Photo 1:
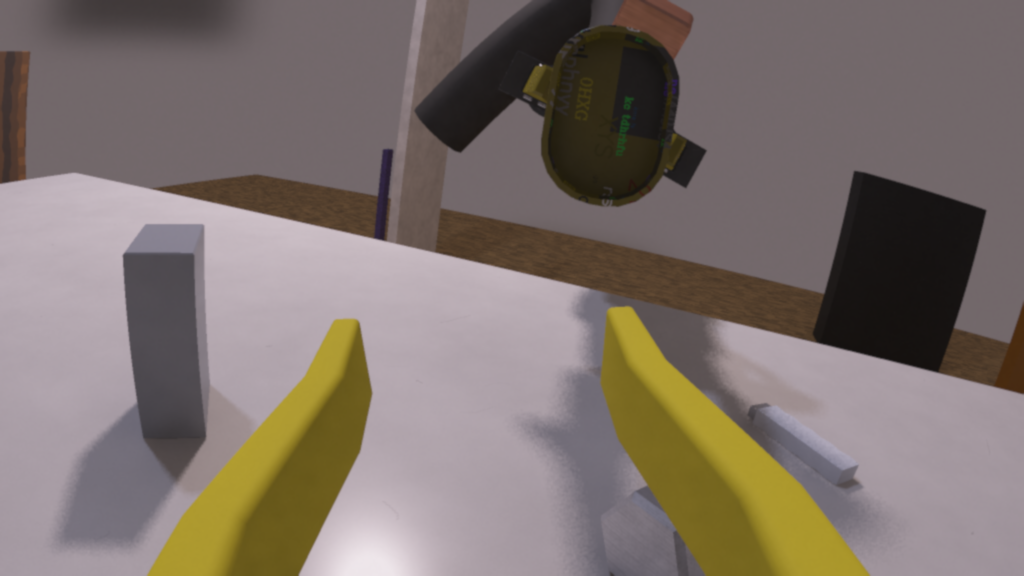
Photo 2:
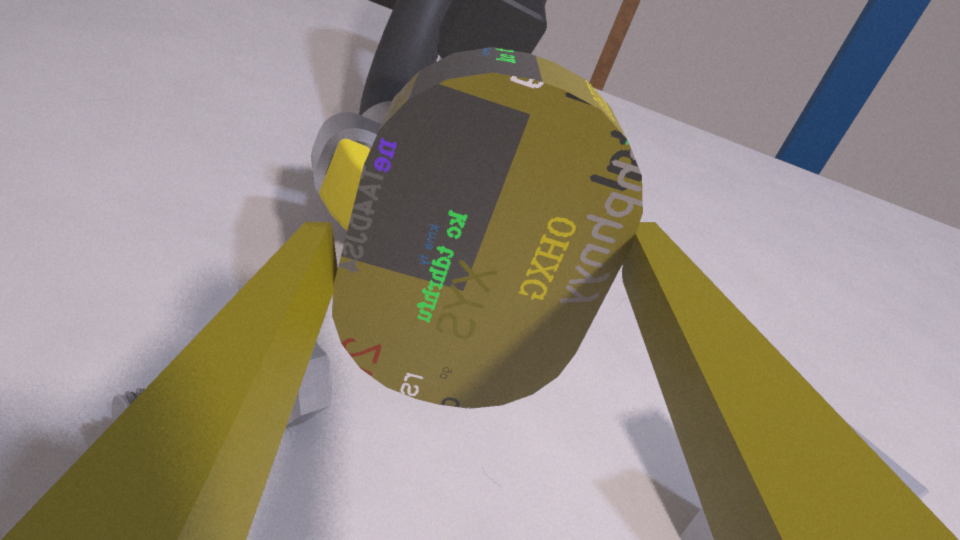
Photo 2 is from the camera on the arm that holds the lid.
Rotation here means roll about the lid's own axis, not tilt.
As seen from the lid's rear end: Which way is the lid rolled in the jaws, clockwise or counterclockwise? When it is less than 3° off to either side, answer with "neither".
Clockwise
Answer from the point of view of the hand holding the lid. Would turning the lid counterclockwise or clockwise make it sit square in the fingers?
Counterclockwise
